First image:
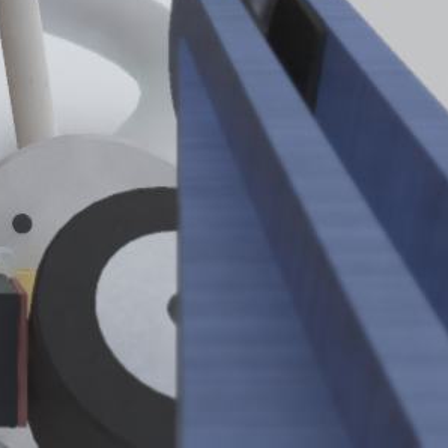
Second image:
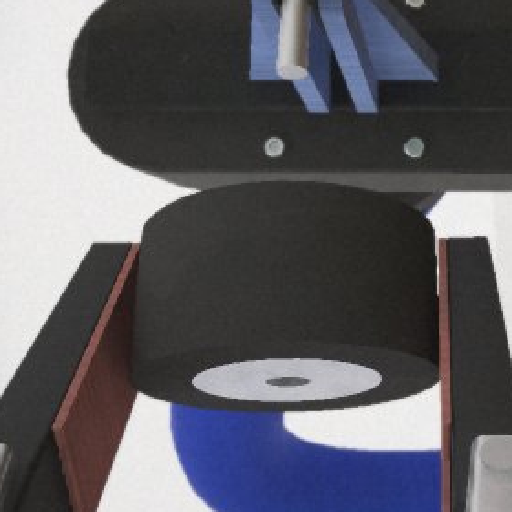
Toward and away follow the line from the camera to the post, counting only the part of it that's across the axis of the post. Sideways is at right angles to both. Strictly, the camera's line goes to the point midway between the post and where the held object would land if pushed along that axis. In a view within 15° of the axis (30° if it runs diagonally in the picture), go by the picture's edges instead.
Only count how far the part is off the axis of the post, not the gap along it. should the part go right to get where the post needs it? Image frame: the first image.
no
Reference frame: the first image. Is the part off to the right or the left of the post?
It's off to the right.
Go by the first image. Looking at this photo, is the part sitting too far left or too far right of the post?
It's sitting too far right.
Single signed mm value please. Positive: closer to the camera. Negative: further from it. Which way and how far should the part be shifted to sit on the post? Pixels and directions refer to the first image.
-8
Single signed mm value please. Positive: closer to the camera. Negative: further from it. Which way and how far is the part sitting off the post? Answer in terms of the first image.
8
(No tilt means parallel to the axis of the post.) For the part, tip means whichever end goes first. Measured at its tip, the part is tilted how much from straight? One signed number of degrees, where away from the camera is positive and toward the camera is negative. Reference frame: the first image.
+2°
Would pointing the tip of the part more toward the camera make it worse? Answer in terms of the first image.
No
